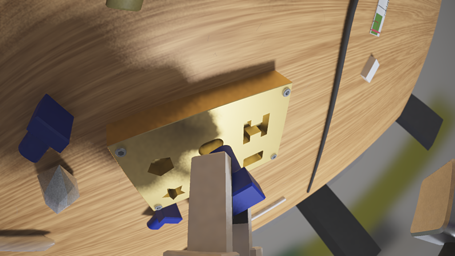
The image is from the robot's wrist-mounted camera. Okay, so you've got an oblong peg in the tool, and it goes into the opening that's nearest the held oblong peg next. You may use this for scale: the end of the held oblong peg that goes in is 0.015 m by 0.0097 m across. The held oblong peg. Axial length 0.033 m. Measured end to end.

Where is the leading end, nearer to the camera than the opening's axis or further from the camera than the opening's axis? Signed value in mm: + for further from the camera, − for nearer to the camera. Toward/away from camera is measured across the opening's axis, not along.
-7.0

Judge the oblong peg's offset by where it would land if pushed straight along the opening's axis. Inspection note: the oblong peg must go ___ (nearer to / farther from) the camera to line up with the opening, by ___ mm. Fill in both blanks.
Farther from, 7.0 mm

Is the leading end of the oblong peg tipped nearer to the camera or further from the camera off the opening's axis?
Further

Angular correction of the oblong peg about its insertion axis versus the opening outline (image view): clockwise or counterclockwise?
clockwise

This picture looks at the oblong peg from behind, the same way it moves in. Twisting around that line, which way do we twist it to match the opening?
Clockwise.

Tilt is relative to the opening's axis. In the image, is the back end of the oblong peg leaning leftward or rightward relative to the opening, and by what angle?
Leftward, 7.4°

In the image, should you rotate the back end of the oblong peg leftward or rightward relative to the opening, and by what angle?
Rightward, 7.4°

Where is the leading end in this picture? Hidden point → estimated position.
(219, 153)

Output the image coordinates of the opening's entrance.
(211, 147)

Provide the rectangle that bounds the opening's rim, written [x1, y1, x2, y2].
[198, 138, 223, 155]

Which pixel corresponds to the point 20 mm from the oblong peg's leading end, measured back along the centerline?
(231, 182)

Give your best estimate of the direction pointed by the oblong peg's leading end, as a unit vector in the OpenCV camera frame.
[-0.31, -0.61, 0.73]

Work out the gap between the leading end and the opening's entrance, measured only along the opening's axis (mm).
12.4

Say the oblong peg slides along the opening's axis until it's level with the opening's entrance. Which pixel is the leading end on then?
(210, 139)

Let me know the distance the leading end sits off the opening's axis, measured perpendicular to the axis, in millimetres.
7.3
